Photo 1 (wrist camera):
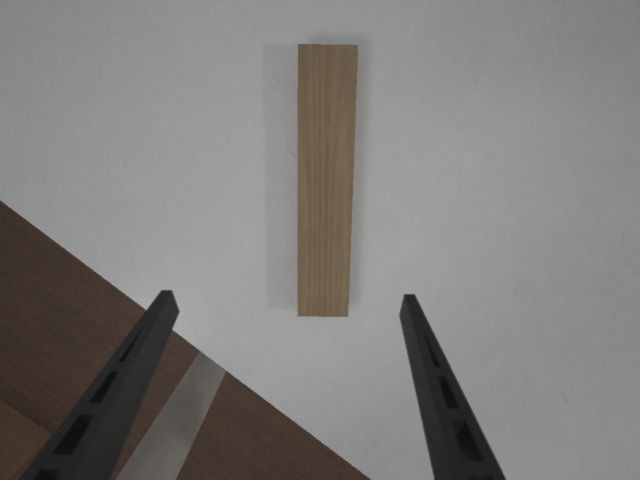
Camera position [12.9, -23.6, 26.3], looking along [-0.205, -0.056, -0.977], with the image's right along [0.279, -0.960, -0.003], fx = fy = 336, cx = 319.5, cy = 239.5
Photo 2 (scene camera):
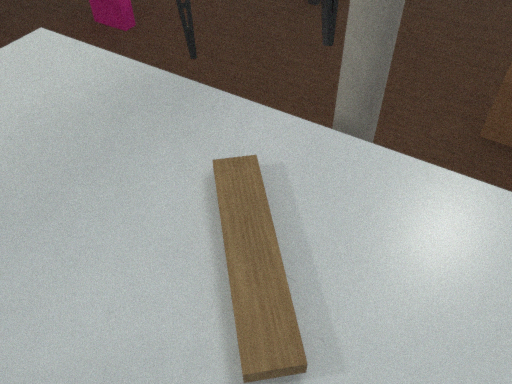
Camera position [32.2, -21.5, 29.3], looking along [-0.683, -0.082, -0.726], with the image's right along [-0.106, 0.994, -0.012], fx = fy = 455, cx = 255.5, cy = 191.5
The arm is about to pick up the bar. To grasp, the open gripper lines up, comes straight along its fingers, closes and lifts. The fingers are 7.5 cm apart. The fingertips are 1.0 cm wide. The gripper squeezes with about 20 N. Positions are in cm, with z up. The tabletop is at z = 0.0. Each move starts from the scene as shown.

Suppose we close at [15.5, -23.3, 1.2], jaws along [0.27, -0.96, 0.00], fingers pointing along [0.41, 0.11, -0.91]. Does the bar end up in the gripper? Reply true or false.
true

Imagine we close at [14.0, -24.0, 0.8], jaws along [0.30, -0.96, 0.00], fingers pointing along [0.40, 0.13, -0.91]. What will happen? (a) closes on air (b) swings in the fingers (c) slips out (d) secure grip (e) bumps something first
d

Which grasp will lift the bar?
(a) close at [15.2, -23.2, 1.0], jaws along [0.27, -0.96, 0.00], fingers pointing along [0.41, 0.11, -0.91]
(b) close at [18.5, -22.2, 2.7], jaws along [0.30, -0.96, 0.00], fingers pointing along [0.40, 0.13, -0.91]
(a)

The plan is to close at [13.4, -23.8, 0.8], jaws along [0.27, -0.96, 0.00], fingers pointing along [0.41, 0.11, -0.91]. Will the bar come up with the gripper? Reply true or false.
true

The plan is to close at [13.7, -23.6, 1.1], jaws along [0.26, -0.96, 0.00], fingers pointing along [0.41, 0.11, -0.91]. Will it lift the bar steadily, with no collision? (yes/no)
yes

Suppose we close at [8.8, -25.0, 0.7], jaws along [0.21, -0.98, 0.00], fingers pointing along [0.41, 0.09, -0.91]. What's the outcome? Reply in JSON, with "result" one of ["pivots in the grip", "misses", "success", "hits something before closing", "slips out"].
{"result": "success"}
